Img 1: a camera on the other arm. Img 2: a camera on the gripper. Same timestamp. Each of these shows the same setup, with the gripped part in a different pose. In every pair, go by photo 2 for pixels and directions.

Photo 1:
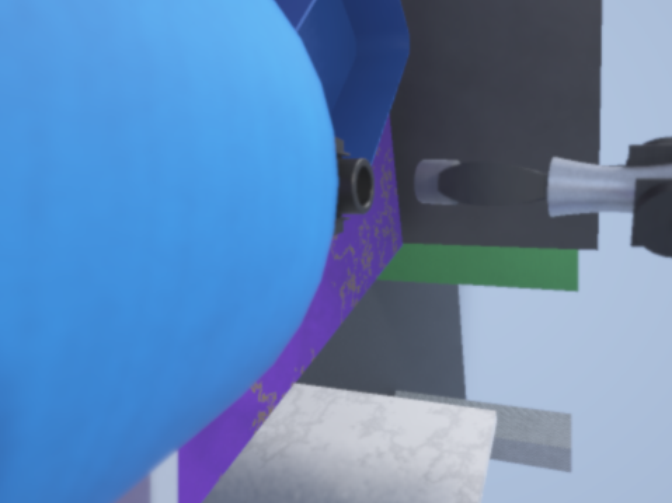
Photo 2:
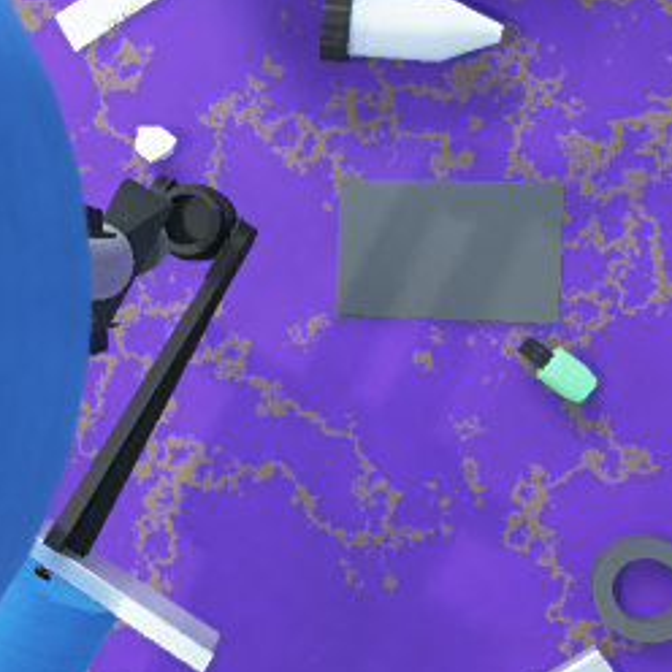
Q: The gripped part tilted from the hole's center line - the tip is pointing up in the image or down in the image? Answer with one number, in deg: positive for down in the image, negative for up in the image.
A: -7

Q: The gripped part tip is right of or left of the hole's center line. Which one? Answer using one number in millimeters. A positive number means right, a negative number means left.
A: -5.9

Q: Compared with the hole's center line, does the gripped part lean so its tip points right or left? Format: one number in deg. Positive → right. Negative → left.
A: 1
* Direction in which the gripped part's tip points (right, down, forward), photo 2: [0.21, -0.13, 0.97]
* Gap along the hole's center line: 23.2 mm

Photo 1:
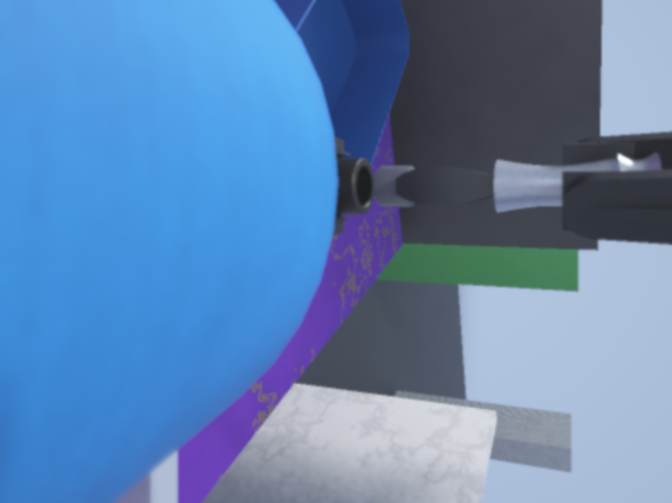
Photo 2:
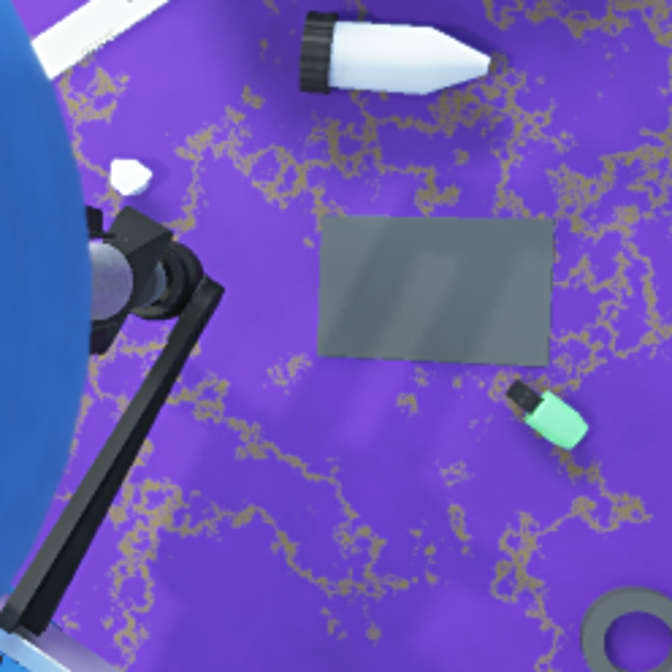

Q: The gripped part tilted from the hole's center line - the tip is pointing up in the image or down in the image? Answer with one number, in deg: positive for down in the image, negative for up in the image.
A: 0

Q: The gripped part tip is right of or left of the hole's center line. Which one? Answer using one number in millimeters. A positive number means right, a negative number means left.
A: 0.0

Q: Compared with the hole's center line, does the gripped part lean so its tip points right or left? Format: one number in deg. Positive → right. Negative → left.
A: 0
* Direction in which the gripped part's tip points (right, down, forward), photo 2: [0.19, -0.01, 0.98]
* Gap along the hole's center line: 5.8 mm
